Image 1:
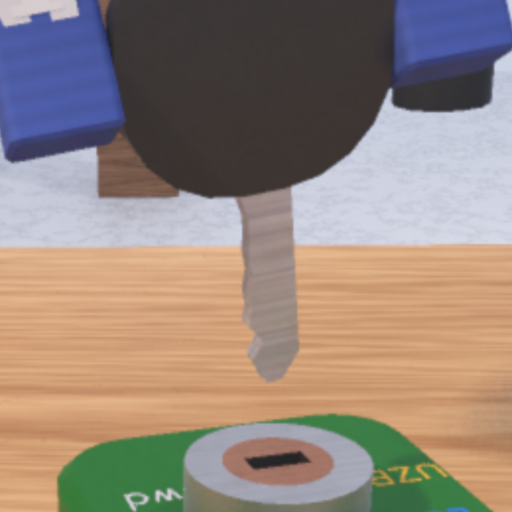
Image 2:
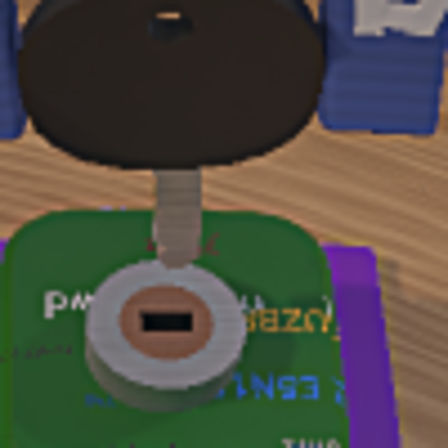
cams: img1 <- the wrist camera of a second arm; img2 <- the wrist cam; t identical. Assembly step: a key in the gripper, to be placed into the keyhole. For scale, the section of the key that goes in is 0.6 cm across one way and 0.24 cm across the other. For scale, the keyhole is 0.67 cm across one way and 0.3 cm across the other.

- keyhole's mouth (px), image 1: x=277, y=460
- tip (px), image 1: x=270, y=376
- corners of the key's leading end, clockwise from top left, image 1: x=258, y=373, x=274, y=370, x=282, y=379, x=266, y=382
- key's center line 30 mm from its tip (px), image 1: x=254, y=107
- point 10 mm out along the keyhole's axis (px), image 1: x=280, y=376
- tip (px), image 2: x=174, y=262
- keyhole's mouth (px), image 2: x=166, y=321
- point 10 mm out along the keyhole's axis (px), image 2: x=174, y=278
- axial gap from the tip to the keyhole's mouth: 8.6 mm
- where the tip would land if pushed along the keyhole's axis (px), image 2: x=167, y=299
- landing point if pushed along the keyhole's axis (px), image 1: x=268, y=446

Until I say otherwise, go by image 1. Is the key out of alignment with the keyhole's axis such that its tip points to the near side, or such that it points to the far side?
far side

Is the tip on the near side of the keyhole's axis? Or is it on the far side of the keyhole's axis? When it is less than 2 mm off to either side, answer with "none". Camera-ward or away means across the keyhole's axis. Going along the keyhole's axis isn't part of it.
far side

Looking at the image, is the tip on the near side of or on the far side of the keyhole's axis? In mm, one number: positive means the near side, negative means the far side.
-3.5

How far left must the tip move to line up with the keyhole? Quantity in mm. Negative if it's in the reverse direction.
-1.1

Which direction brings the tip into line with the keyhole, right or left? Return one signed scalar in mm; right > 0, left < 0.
1.1

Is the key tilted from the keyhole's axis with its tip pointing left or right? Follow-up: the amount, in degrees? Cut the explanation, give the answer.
right, 4°

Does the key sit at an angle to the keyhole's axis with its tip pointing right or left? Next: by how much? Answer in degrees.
right, 4°

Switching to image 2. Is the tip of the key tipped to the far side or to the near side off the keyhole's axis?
far side
